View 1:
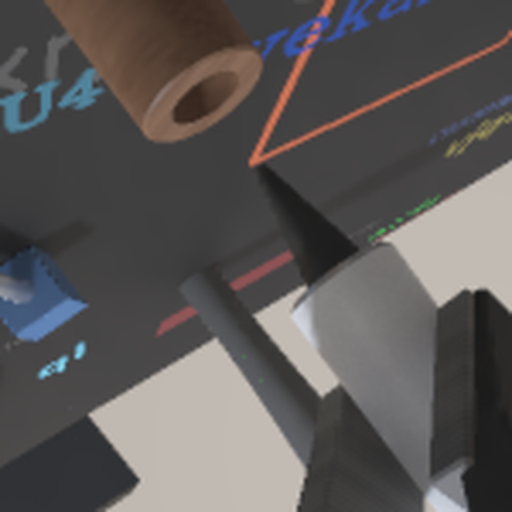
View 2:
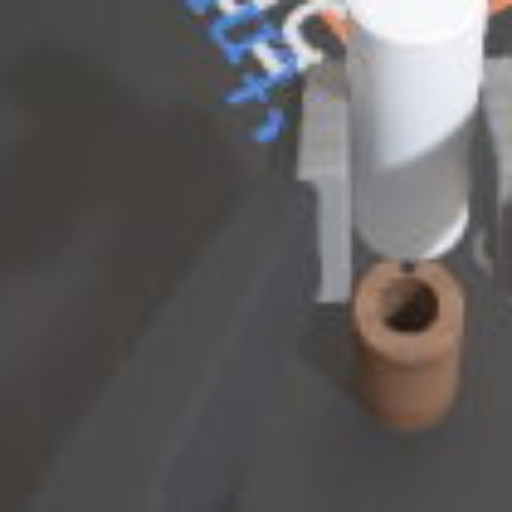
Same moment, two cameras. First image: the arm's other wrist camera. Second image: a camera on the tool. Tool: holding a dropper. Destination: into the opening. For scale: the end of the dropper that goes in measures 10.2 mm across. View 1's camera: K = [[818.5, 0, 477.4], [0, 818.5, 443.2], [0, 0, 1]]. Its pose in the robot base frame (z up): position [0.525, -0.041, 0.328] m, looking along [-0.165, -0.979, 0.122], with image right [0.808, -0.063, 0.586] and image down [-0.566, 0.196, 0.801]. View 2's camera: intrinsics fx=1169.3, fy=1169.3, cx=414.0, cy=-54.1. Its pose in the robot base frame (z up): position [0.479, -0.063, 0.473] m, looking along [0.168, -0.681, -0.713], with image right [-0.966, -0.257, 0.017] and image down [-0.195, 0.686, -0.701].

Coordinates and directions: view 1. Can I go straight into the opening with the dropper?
Yes. It's lined up and straight, so slide it straight in.
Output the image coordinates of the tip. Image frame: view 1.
(259, 168)
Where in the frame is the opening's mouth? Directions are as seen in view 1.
(206, 98)
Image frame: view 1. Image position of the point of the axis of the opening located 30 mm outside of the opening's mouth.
(336, 276)
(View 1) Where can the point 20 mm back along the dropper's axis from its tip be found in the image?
(345, 284)
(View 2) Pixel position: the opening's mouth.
(408, 305)
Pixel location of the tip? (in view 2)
(408, 271)
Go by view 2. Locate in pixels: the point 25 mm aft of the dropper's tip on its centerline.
(410, 189)
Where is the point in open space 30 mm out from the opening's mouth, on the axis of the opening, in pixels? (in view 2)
(411, 214)
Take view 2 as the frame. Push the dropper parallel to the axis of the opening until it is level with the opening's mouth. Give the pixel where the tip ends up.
(407, 304)
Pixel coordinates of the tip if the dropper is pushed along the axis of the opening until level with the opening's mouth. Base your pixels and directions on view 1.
(207, 97)
